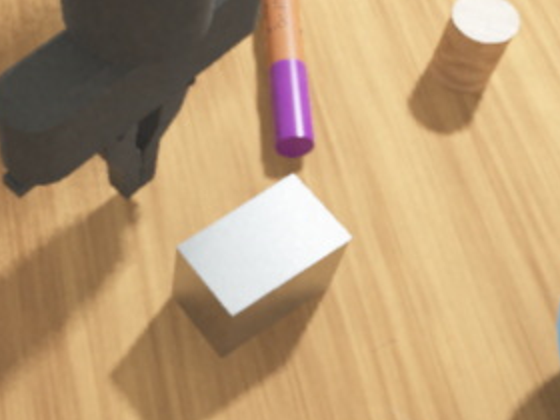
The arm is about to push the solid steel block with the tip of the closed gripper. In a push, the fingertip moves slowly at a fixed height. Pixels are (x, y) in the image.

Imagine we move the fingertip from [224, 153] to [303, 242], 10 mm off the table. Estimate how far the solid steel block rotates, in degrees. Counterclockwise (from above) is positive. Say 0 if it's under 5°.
-32
